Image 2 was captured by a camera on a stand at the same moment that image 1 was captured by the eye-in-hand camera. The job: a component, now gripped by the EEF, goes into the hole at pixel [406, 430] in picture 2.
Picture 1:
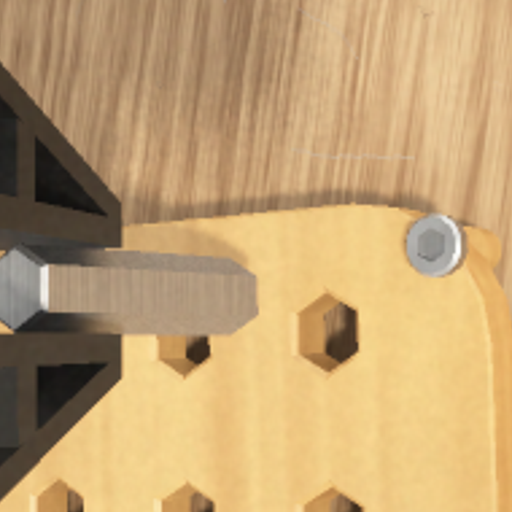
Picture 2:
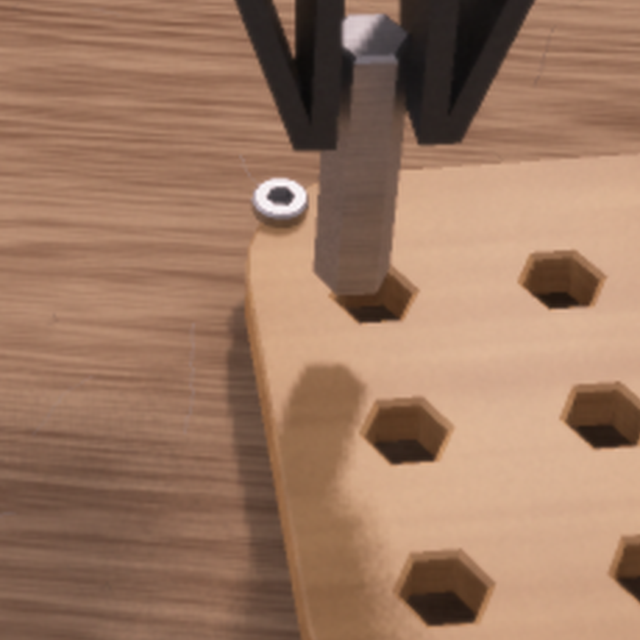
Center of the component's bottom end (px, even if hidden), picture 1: (232, 296)
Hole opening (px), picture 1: (179, 338)
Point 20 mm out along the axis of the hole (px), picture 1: (67, 339)
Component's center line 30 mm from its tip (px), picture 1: (43, 290)
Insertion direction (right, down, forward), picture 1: [0.55, 0.01, 0.84]
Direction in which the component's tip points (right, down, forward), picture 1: [0.55, 0.01, 0.84]
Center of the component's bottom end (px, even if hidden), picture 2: (351, 273)
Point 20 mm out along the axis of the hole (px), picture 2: (421, 303)
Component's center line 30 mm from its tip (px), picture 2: (368, 64)
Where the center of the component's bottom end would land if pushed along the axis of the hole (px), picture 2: (346, 332)
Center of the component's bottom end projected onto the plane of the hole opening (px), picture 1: (280, 298)

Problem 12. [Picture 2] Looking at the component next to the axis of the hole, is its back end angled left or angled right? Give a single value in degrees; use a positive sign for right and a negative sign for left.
0

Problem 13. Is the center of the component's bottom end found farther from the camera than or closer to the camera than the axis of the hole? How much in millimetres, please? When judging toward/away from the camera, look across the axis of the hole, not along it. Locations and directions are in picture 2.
Farther, 13 mm

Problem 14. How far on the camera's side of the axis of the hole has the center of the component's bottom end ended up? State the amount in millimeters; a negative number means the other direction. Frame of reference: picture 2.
-13

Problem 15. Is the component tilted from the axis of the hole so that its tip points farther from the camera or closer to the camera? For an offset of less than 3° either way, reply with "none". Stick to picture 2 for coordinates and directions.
none
